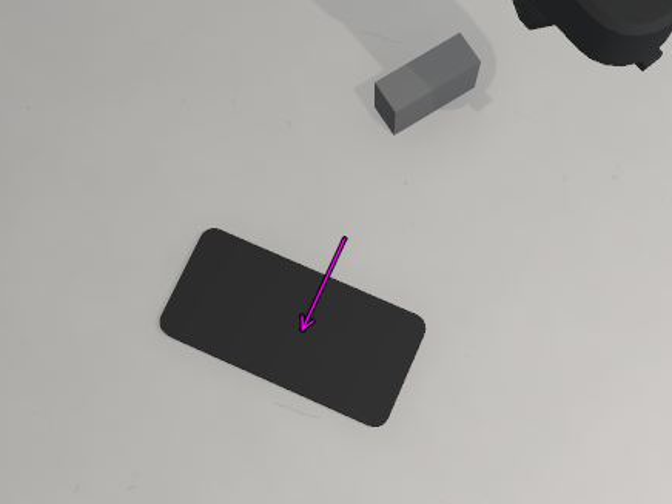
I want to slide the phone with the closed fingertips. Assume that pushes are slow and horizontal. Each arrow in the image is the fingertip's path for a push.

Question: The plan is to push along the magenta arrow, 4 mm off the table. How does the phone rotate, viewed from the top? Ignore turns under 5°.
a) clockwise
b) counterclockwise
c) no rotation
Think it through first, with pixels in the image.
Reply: The push goes from [344, 238] to [302, 329].
In the image, it goes mostly down.
The center of mass is at [292, 325].
The push's line passes right of the center of mass.
Pushing down, right of the center of mass, turns it clockwise.
Answer: a
